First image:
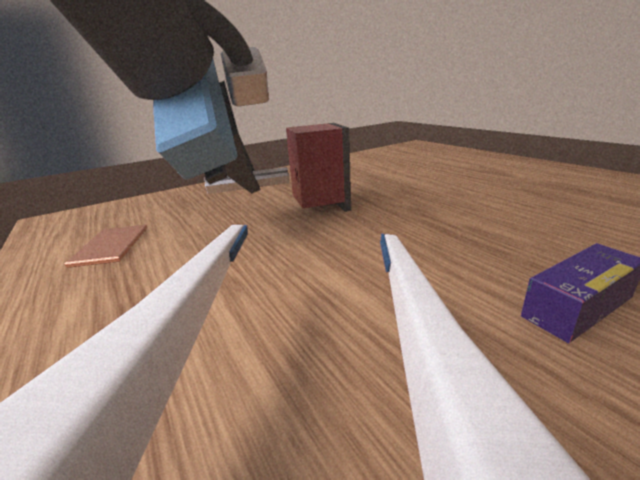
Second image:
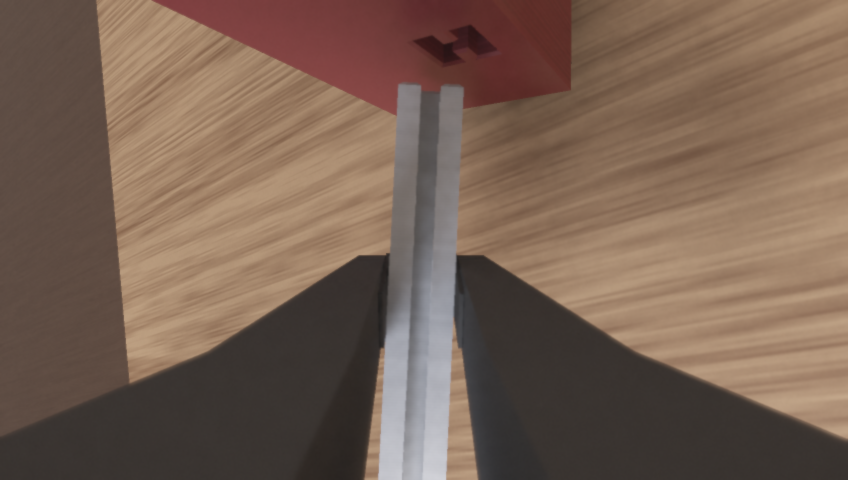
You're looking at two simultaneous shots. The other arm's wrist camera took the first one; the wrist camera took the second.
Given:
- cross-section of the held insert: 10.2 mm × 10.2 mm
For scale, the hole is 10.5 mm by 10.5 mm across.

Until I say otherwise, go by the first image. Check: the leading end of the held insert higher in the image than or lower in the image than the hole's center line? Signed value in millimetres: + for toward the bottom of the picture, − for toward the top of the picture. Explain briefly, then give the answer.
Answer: Tip at (288, 175), hole at (296, 175)
Gap along the axis ≈ 6.6 mm
Pushed straight in, it lands at (295, 174)
Its miss has a component of 1.3 px toward the top of the picture
Scale that way ≈ 1.13 px/mm
Offset = 1.3 / 1.13 = 1.2 mm
Final answer: -1.2
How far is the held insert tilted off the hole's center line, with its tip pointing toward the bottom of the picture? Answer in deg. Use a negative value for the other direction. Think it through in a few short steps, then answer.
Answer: Tip at (288, 175)
50 mm back along its center line: (231, 182)
If it were straight, that would be at (231, 182)
The difference has a component of 0.5 px toward the top of the picture
At about 1.18 px/mm, that's 0.5 / 1.18 = 0.4 mm
Its rear end leans asin(0.4 / 50) = 0° that way
Final answer: 0
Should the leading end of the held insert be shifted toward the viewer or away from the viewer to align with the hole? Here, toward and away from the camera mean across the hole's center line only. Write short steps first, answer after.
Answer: The first image: tip at (288, 175), hole at (296, 175)
The second image: tip at (430, 92), hole at (455, 48)
Let g be the gap along the axis, d the offset away from the first image's camera, and s the offset downward in the first image
s ≈ -1.2 mm
In the first image it looks 7.3 mm out along the axis: 0.98 g + 0.2 d = 7.3
In the second image it looks -4.0 mm across the axis (right is positive): -0.72 d + 0.69 s = -4.0
Solving: g = 6.5 mm, d = 4.4 mm
Final answer: toward
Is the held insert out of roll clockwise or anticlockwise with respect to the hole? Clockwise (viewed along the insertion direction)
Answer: clockwise
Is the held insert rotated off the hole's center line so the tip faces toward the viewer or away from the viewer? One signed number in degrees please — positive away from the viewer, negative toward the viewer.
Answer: -2
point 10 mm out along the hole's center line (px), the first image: (285, 176)
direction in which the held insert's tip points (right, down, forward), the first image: [0.96, -0.16, 0.23]
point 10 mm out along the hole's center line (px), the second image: (454, 108)
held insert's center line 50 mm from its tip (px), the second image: (416, 395)
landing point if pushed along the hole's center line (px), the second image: (431, 54)
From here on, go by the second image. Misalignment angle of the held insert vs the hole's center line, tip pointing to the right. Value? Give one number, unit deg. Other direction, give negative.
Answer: 2
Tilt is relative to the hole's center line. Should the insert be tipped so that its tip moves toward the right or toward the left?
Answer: Its tip should move toward the left.
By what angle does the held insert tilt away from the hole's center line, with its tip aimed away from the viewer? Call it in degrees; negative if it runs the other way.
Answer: -1
